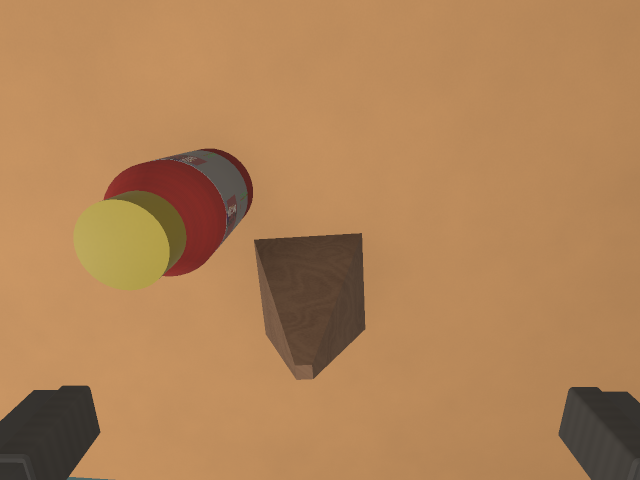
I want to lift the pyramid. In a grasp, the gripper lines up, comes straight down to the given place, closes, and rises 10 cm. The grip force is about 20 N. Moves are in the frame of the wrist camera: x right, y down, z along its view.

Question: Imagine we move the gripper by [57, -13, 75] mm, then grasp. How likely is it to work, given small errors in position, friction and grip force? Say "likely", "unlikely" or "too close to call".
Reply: unlikely

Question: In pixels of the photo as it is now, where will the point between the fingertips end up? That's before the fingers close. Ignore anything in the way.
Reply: [454, 301]

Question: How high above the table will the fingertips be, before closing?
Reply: 48 mm

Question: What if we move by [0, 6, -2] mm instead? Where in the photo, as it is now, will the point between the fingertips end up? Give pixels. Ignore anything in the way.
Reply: [327, 437]
